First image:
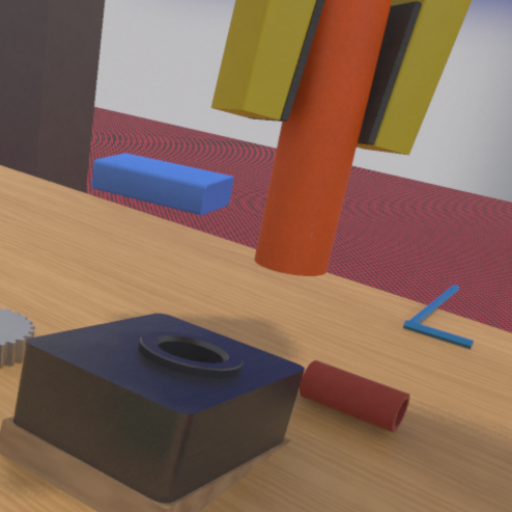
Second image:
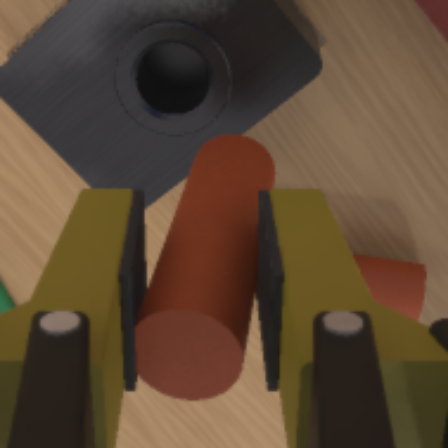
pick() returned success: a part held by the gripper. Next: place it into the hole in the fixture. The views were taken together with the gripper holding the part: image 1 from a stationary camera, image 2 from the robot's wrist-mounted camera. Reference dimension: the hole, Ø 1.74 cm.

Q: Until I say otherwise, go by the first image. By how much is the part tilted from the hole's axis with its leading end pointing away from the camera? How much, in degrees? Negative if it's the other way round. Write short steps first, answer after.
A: If it were straight, the part would be seen about 80° from end-on
It's seen about 76° from end-on
Its tail end leans 80 - 76 = 4° toward the camera, so its leading end points away from the camera
Answer: +4
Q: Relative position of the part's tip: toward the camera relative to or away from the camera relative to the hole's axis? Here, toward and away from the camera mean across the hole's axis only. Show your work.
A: The first image: leading end at (289, 265), hole at (191, 348)
The second image: leading end at (234, 171), hole at (172, 81)
Let g be the gap along the axis, d the offset away from the first image's camera, and s the offset to the right in the first image
s ≈ 18.2 mm
In the first image it looks 25.0 mm out along the axis: 0.96 g + 0.29 d - 0.01 s = 25.0
In the second image it looks 13.5 mm out along the axis: 0.33 g - 0.94 d + 0.1 s = 13.5
Solving: g = 27.1 mm, d = -2.9 mm
Answer: Toward
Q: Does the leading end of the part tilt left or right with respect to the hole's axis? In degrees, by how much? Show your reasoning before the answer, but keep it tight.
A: Leading end at (289, 265)
50 mm back along its center line: (339, 42)
If it were straight, that would be at (350, 45)
The difference has a component of 12.9 px left
At about 4.74 px/mm, that's 12.9 / 4.74 = 2.7 mm
Its tail end leans asin(2.7 / 50) = 3° that way, so its leading end points right
Answer: Right, 3°
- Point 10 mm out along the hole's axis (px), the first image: (200, 312)
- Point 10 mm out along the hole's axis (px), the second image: (167, 95)
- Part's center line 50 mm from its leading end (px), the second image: (195, 317)
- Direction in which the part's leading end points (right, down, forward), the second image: [0.15, -0.51, 0.85]
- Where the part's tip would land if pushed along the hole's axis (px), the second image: (238, 123)
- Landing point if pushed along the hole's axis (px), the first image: (261, 369)
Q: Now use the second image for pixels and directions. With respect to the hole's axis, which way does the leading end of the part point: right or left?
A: Right
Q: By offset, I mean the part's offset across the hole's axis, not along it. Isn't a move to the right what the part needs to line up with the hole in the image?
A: No
